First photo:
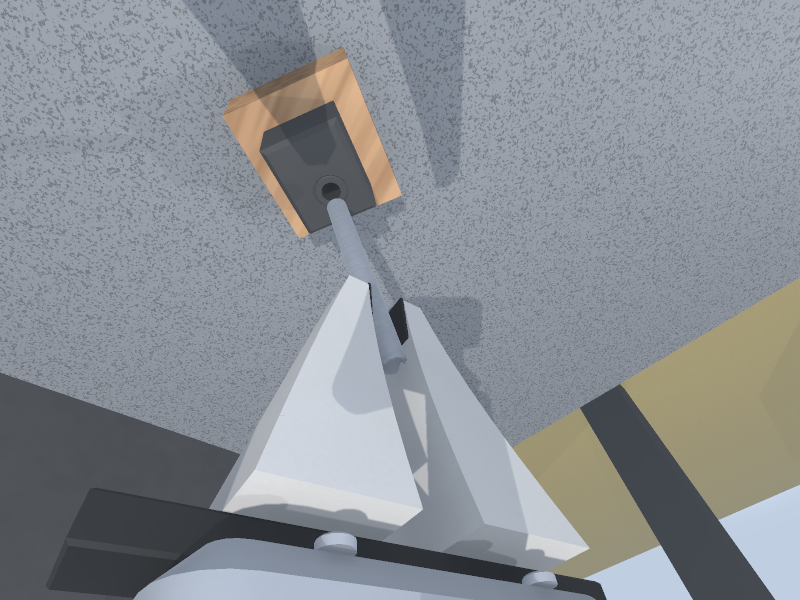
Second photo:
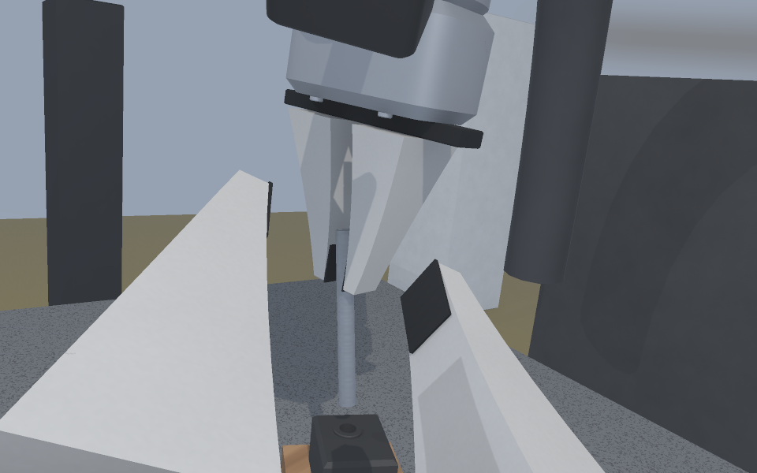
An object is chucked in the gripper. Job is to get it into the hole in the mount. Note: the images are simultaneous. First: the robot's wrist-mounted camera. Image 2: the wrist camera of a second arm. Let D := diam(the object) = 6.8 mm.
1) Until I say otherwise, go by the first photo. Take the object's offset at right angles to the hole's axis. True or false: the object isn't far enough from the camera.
False

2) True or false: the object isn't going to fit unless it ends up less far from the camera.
True

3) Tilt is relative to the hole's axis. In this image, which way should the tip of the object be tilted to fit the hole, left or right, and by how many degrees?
Right, 7 degrees

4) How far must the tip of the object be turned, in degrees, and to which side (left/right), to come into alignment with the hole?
7 degrees, right

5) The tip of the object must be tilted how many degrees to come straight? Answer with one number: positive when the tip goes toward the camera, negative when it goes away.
-5°

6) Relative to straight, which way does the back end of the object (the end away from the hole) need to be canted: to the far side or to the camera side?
Camera side

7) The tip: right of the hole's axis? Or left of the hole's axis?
right

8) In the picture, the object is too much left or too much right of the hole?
Too much right
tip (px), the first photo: x=336, y=207
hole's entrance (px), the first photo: x=331, y=191
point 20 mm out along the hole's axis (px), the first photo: x=333, y=218
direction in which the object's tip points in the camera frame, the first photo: [-0.29, -0.67, 0.68]
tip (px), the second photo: x=347, y=404
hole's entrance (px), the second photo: x=348, y=428
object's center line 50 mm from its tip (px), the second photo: x=345, y=282
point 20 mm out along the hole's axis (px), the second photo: x=352, y=383
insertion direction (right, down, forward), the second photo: [-0.11, 0.97, 0.23]
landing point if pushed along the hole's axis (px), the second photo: x=345, y=426
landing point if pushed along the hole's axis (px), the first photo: x=335, y=194

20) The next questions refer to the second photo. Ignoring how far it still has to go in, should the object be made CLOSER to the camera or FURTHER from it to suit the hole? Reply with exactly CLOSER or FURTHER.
CLOSER

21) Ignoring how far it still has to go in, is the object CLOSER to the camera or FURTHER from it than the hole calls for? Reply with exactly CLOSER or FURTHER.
FURTHER
